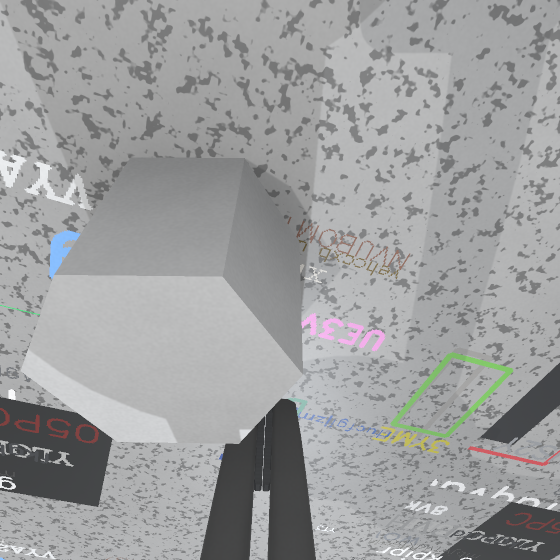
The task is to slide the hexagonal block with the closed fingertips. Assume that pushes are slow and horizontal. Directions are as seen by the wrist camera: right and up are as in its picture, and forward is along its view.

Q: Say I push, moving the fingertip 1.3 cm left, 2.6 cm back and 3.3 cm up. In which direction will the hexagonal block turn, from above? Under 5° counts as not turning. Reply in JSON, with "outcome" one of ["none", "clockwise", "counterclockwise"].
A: {"outcome": "none"}

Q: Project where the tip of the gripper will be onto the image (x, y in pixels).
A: (212, 299)

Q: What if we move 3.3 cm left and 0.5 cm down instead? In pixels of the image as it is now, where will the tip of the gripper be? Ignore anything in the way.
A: (159, 419)
